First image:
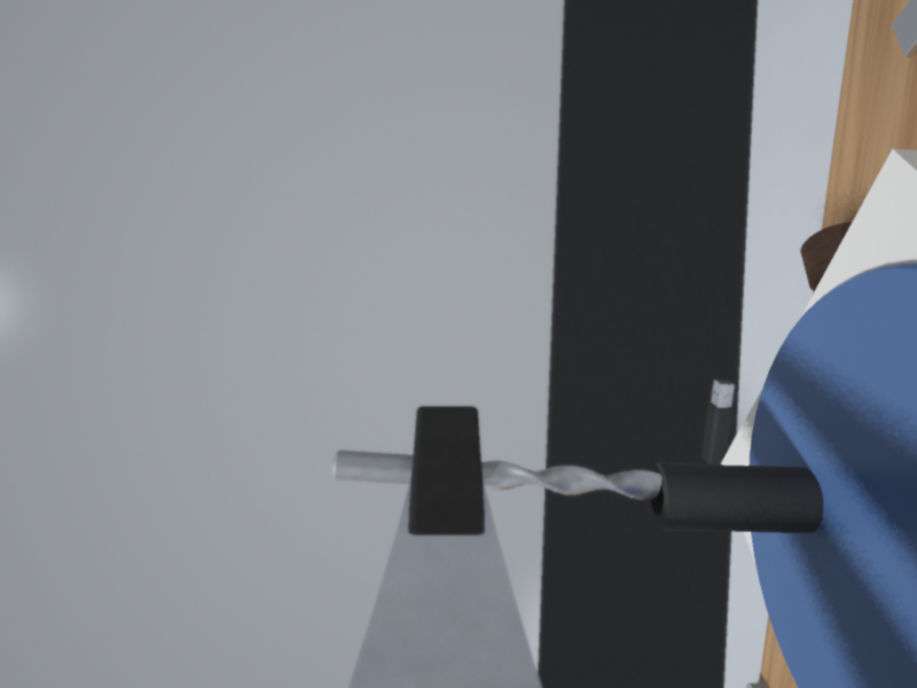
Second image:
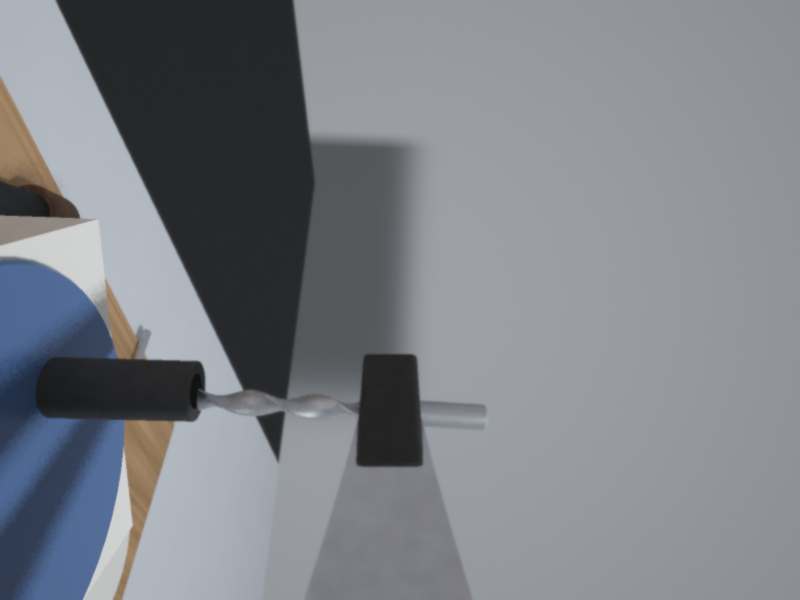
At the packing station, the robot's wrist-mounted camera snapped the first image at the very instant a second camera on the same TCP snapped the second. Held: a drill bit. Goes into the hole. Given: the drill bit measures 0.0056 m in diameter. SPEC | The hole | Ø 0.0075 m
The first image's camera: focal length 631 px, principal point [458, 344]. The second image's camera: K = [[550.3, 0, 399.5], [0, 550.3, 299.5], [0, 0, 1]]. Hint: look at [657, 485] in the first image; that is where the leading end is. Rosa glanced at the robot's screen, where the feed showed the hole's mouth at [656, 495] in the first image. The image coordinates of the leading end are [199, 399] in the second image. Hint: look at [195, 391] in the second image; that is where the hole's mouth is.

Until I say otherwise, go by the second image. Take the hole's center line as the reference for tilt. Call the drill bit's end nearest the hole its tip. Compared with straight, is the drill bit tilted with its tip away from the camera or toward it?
It's tilted with its tip toward the camera.

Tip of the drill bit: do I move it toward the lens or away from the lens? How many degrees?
Away from the lens, 2°

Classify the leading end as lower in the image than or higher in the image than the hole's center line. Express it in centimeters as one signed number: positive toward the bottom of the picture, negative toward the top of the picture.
0.18

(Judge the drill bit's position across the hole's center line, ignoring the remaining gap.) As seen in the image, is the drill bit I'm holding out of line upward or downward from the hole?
downward

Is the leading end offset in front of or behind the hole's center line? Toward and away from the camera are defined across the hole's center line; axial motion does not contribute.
Behind

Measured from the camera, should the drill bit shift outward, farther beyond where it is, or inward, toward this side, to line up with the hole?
Inward

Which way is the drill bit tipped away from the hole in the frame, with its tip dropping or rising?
rising

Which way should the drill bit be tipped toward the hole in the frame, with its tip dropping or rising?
dropping
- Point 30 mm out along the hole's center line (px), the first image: [502, 491]
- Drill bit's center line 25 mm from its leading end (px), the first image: [528, 477]
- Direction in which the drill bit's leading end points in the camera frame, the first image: [1.00, 0.08, 0.05]
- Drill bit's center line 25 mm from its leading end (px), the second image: [317, 407]
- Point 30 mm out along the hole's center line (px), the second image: [339, 394]
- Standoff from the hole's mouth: 0.03 cm
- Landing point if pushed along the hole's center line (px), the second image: [197, 399]
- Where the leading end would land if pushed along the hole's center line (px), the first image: [659, 486]

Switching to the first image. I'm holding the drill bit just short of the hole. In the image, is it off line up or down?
up

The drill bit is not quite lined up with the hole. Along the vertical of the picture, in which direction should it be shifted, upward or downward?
Downward
